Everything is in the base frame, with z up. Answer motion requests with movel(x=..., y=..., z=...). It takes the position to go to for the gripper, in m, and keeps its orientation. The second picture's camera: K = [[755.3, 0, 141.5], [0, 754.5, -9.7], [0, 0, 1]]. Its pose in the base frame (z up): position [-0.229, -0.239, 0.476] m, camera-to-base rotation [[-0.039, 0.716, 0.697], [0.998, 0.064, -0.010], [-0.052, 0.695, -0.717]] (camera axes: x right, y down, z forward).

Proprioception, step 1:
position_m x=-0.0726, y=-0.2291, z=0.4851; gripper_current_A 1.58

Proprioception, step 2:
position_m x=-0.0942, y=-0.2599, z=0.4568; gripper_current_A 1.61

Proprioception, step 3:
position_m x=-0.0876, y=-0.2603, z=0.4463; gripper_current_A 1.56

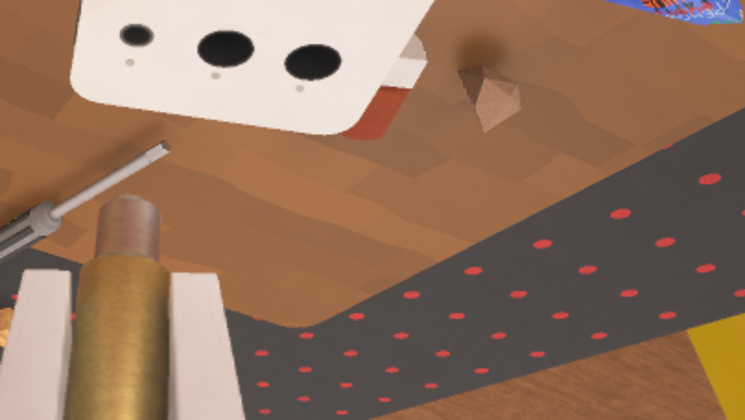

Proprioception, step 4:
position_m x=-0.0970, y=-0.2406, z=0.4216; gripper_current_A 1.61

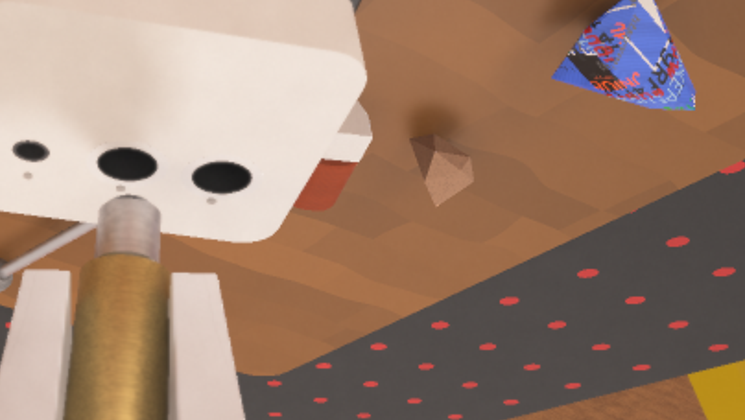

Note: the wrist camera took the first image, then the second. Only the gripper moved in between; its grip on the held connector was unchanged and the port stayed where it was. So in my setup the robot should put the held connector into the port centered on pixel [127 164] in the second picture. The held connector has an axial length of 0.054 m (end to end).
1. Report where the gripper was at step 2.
x=-0.0942, y=-0.2599, z=0.4568

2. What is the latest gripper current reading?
1.61 A
